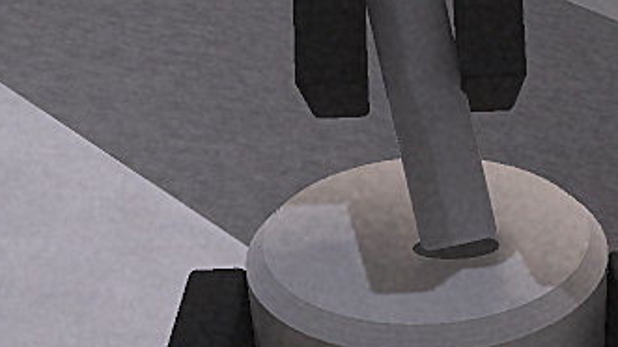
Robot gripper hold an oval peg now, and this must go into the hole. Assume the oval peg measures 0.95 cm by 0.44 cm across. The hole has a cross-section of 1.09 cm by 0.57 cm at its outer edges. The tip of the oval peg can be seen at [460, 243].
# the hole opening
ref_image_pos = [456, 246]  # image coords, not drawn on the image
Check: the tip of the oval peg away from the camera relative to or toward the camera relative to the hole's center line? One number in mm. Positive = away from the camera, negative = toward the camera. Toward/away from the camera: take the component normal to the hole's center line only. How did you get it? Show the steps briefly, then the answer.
Tip at [460, 243], hole at [456, 246]
Gap along the axis ≈ 2.0 mm
Pushed straight in, it lands at [460, 256]
Its miss has a component of 10.3 px toward the camera
Scale that way ≈ 4.23 px/mm
Offset = 10.3 / 4.23 = 2.4 mm
So: -2.4
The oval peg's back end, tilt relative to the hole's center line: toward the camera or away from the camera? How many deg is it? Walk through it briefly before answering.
If it were straight, the oval peg would be seen about 59° from end-on
It's seen about 84° from end-on
Its back end leans 84 - 59 = 25° away from the camera, so its tip points toward the camera
So: 25° away
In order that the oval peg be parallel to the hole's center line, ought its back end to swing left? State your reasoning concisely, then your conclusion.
Tip at [460, 243]
20 mm back along its center line: [424, 83]
If it were straight, that would be at [456, 92]
The difference has a component of 32.7 px left
At about 8.46 px/mm, that's 32.7 / 8.46 = 3.9 mm
Its back end leans asin(3.9 / 20) = 11° that way, so its tip points right
So: no
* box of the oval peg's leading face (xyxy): [428, 235, 492, 250]
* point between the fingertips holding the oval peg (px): [412, 99]
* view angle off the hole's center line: 59°
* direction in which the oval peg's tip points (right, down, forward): [0.22, 0.98, 0.01]
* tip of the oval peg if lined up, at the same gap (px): [455, 233]
